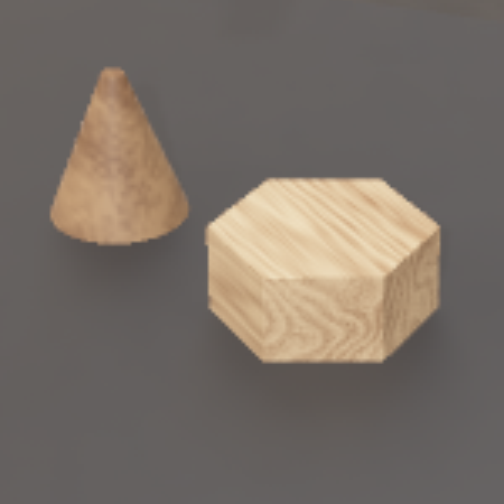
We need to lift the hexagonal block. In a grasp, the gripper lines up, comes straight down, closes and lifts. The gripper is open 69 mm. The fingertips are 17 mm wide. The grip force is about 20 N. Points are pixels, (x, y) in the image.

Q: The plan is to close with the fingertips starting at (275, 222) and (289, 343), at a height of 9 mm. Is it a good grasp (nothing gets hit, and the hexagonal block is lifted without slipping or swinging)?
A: Yes.
